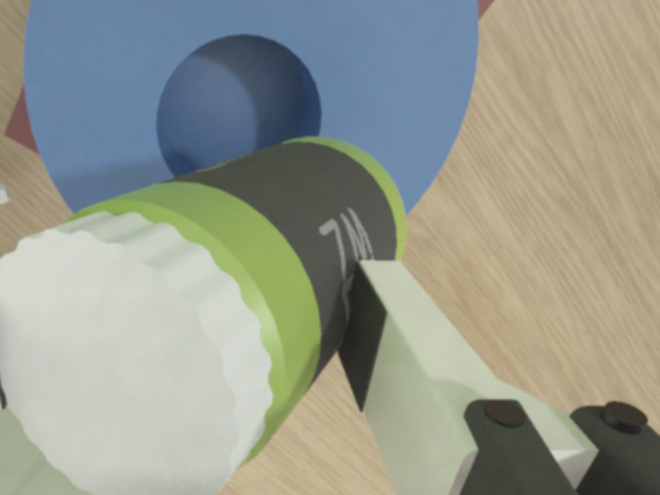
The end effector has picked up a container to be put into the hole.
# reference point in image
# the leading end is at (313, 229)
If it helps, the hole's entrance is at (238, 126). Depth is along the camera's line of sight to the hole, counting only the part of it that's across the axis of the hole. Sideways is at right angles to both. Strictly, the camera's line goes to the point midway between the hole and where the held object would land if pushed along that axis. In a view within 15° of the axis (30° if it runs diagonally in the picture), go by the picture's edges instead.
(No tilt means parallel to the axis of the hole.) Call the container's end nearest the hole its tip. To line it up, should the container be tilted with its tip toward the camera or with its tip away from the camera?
Tilt it 21° with its tip toward the camera.

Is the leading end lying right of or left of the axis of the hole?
right

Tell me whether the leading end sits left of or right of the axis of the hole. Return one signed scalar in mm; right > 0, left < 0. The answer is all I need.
10

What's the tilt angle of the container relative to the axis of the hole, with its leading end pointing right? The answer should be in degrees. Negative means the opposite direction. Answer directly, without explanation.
25

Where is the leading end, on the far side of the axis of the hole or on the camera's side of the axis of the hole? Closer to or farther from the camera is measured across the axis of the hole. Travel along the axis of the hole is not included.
far side

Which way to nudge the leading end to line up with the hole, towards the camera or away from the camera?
towards
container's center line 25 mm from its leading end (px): (282, 251)
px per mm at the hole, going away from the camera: 2.8

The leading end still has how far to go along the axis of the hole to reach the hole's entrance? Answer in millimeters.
Unclear from nearly end-on: probably 33 to 55 mm. A look from the side would settle it.
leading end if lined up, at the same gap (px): (250, 165)
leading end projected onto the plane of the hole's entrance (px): (291, 181)
